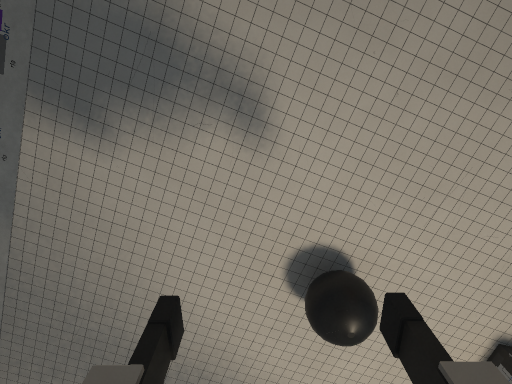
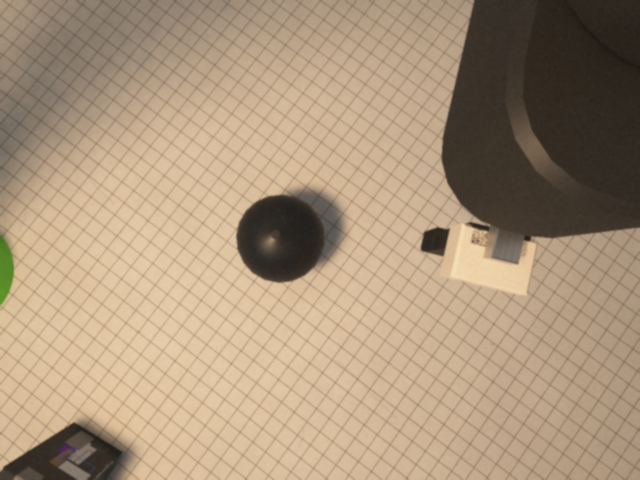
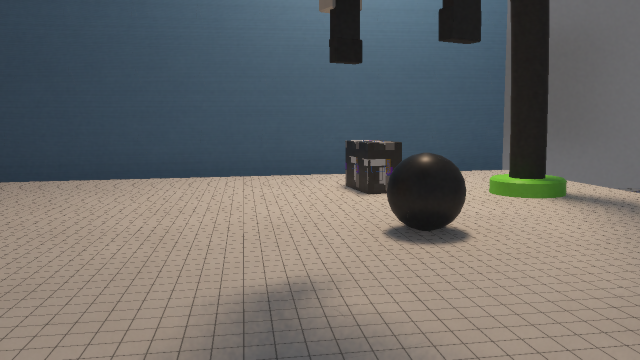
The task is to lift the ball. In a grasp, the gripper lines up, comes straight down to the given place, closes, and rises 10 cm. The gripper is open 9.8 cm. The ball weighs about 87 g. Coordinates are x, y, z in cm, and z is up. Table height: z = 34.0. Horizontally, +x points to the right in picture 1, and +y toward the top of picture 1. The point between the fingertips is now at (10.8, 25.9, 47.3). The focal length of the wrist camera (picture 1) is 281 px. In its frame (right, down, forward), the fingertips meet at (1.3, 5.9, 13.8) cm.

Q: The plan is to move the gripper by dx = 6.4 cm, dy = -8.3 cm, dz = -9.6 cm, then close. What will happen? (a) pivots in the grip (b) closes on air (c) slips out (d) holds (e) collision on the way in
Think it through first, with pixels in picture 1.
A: Open fingertips: (287, 308) and (394, 306)
Their height above the table: 3.8 cm
Way in: clear.
The fingers overlap it by 2.8 cm from their tips.
Width at the pads: 6.3 cm
Once gripped, the pads press on it about 10° from head-on.
Weight: about 87 g
Center of mass: (340, 306), 0.3 cm horizontally from the middle of where it's gripped
The pads can hold that.
Answer: d

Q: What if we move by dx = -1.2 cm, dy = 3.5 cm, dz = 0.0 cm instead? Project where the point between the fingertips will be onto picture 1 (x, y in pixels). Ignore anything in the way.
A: (256, 249)

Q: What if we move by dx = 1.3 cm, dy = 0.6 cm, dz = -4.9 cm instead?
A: (295, 250)

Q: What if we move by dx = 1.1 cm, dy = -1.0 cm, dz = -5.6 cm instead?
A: (290, 263)

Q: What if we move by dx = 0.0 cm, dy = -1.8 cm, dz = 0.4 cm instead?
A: (281, 347)

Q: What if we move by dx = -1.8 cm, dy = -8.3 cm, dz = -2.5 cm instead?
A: (247, 383)

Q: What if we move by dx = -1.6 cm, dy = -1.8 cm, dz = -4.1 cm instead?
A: (251, 288)

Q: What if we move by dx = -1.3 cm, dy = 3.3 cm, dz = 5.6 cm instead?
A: (253, 367)

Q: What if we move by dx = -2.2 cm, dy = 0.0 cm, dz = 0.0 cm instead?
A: (236, 312)
